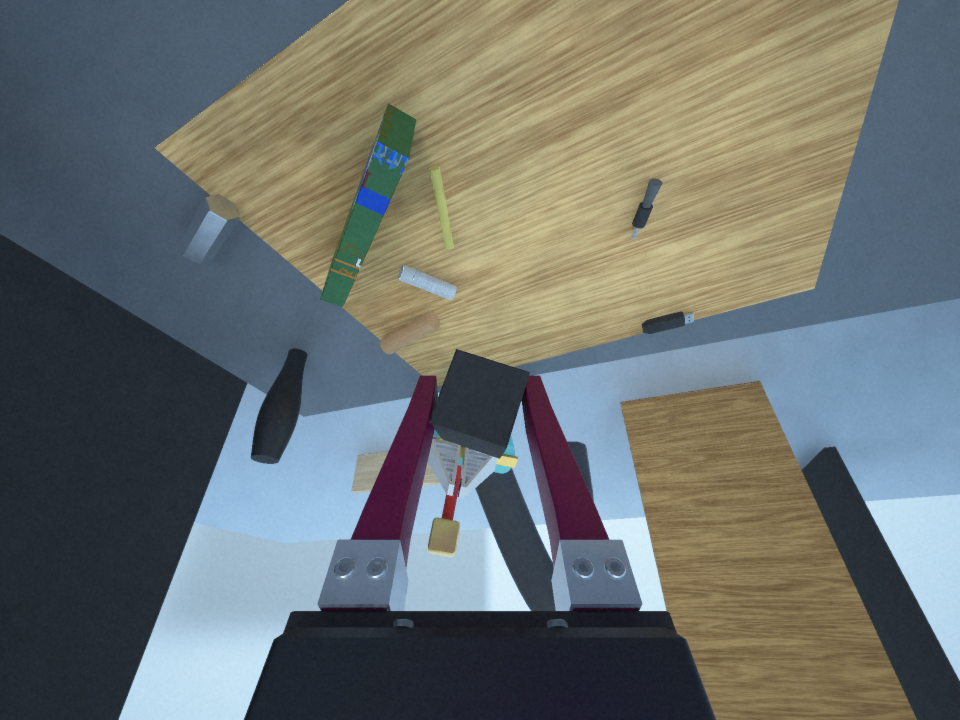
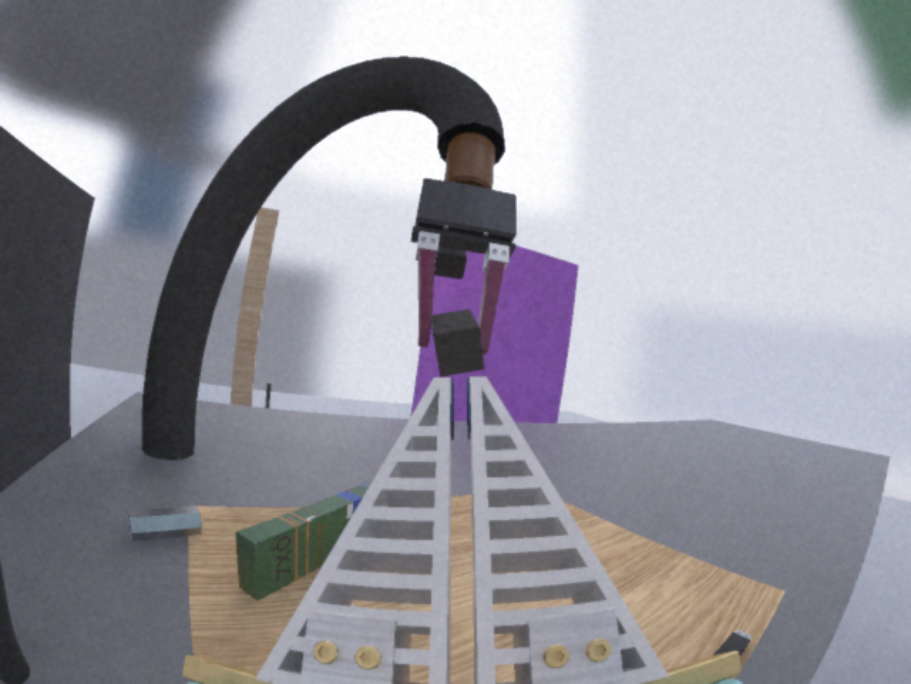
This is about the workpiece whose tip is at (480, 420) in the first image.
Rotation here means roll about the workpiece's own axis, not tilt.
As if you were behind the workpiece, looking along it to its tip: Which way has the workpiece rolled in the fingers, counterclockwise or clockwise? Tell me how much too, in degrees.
clockwise, 18°
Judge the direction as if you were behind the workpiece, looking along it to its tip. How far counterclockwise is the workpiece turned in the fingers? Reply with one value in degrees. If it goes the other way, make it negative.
-18
